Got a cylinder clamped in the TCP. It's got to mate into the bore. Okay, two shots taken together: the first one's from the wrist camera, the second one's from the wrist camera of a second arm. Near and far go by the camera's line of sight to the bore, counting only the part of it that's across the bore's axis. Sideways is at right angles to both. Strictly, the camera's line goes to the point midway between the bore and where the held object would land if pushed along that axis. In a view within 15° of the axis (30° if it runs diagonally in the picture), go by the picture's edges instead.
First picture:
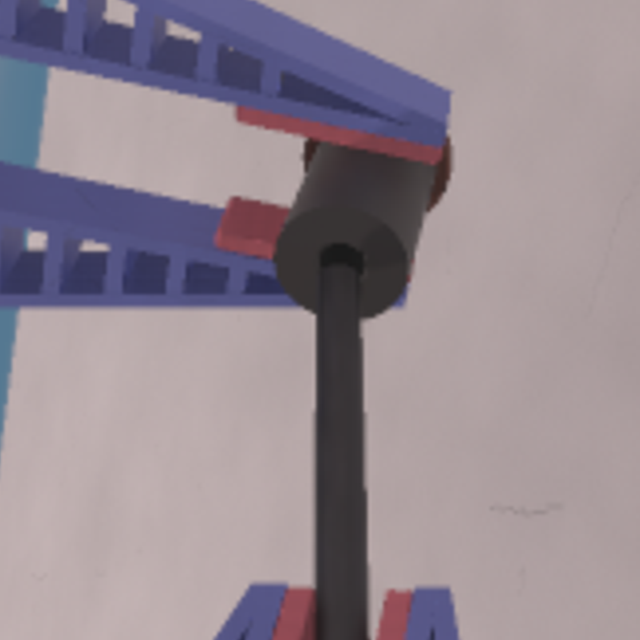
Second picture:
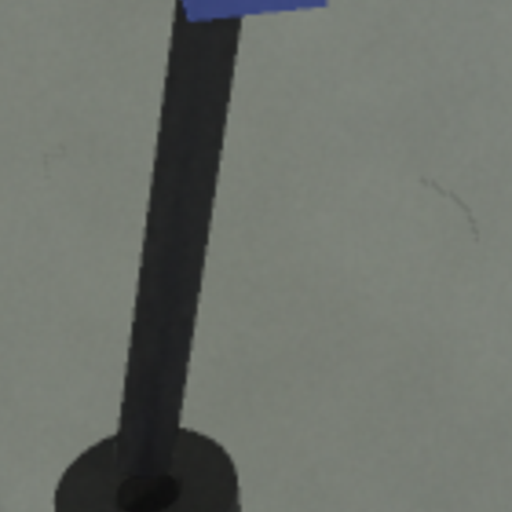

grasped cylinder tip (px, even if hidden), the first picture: (338, 276)
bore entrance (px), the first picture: (341, 265)
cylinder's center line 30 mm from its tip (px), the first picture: (341, 551)
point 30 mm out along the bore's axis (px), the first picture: (270, 468)
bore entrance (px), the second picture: (146, 488)
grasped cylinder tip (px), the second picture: (143, 466)
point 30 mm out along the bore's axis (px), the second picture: (86, 115)
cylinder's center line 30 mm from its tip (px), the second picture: (203, 52)
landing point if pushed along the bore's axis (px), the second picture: (146, 487)
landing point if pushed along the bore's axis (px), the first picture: (342, 265)
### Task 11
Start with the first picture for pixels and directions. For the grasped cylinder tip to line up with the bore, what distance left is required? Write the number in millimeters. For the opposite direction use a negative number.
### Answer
0
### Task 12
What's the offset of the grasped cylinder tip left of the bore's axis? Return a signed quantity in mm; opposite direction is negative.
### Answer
0
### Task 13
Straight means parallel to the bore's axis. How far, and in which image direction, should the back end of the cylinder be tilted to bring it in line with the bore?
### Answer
14° to the left
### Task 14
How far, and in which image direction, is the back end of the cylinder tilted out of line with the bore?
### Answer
14° to the right
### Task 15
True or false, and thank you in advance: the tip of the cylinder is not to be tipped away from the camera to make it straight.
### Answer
False
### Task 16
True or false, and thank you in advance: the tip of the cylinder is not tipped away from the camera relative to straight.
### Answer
True
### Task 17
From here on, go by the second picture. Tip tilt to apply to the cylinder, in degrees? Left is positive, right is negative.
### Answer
-14°
